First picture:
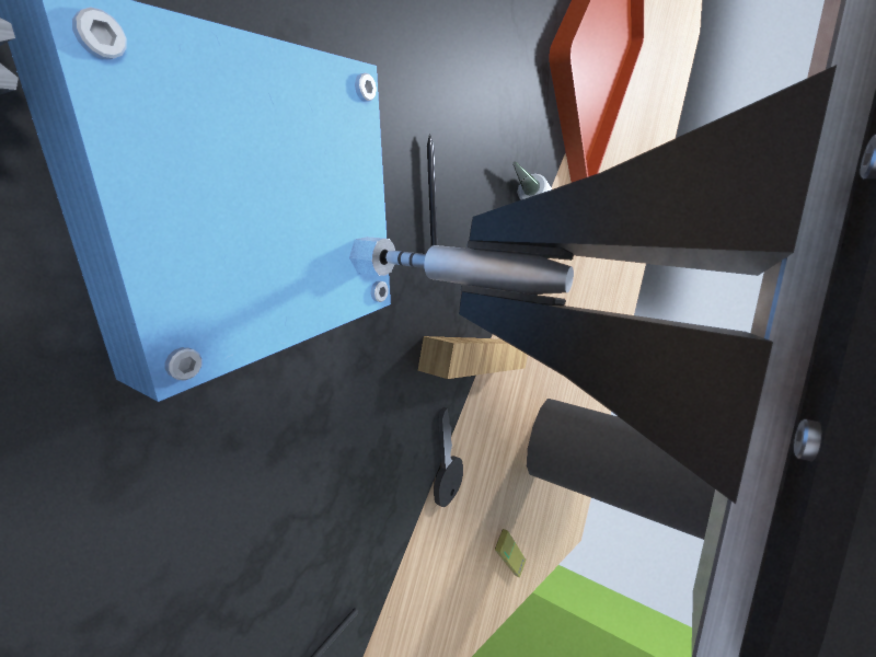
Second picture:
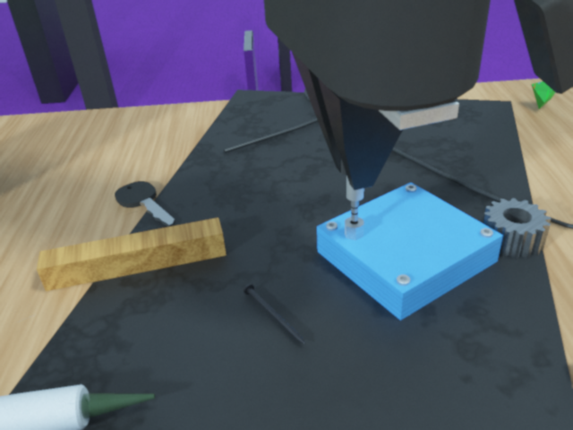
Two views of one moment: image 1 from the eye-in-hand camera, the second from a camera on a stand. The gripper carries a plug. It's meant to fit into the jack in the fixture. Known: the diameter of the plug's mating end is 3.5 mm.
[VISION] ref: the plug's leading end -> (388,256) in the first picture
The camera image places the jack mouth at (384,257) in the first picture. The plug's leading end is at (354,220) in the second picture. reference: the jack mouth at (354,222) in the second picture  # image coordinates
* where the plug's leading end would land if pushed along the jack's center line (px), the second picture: (354,222)
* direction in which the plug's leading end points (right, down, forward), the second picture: [0.06, 0.82, 0.57]

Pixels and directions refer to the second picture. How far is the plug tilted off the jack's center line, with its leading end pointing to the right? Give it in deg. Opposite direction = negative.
0.1
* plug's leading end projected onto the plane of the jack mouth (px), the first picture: (384,256)
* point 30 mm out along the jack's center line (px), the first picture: (487,269)
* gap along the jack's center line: 1.5 mm
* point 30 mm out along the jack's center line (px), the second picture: (355,170)
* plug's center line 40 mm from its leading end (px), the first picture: (536,275)
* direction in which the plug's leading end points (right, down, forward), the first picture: [-0.84, -0.19, 0.51]
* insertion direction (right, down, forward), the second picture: [0.06, 0.81, 0.58]
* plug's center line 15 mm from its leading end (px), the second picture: (354,194)
